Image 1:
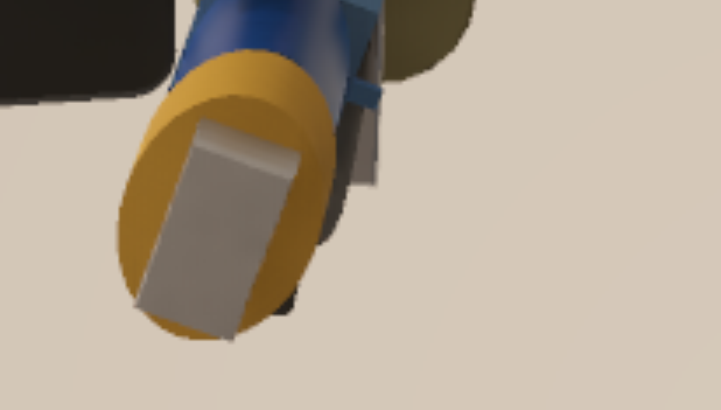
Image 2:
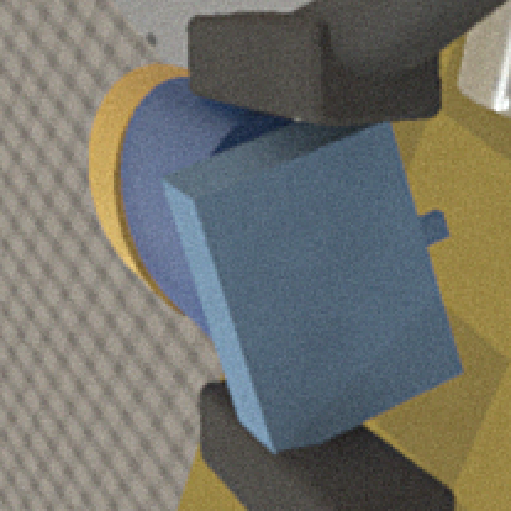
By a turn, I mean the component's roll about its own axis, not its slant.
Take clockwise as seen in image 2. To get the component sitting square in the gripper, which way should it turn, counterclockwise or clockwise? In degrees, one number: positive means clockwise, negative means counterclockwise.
17.4
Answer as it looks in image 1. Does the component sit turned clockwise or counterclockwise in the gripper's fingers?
clockwise
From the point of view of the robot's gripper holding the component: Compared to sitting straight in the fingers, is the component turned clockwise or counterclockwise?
counterclockwise
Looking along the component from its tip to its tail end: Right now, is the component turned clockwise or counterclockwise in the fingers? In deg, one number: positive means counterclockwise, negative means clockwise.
-17.4
